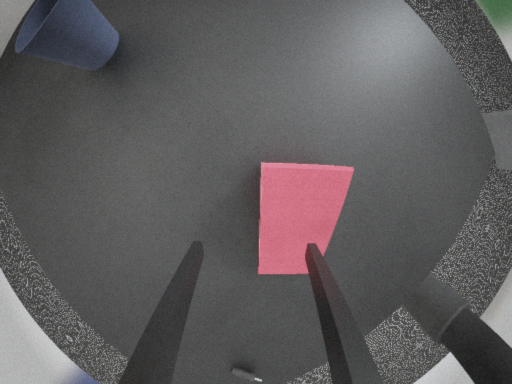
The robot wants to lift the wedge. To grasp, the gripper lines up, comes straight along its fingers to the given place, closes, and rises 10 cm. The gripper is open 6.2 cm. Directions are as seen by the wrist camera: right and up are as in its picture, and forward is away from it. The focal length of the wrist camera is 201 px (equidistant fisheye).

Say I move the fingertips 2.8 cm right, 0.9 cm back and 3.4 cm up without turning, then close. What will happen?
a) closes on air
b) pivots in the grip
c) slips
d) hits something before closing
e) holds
e

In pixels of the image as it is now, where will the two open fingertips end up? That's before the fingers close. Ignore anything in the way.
[249, 191] and [357, 193]

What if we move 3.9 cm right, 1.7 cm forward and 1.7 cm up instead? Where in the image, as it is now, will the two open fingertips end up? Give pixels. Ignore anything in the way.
[266, 217] and [352, 216]
